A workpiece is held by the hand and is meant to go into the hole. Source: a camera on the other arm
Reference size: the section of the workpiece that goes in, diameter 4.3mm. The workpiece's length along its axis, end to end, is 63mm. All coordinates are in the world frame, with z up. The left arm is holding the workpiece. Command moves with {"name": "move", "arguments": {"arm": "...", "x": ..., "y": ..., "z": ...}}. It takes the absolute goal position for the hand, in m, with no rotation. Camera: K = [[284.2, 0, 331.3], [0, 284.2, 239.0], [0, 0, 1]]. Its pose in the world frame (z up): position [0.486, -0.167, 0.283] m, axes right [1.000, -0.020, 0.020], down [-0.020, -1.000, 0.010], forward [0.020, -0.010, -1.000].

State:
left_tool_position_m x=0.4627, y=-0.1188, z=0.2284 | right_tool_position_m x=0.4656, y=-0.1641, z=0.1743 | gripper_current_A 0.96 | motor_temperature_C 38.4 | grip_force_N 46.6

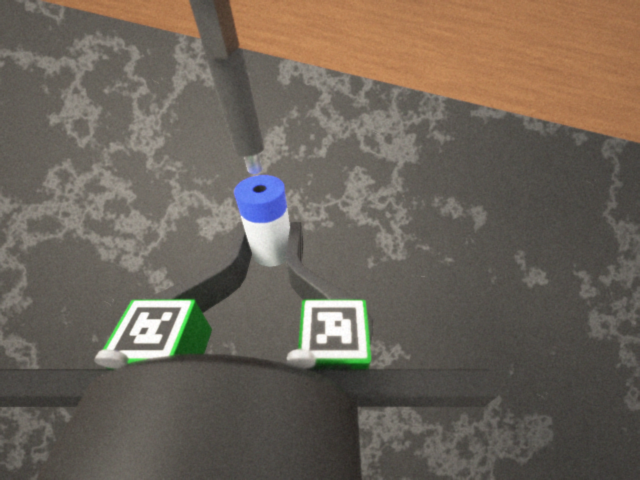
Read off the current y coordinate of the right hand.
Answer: -0.1641 m

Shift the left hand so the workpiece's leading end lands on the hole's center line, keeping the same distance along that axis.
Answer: {"name": "move", "arguments": {"arm": "left", "x": 0.4628, "y": -0.1188, "z": 0.2284}}
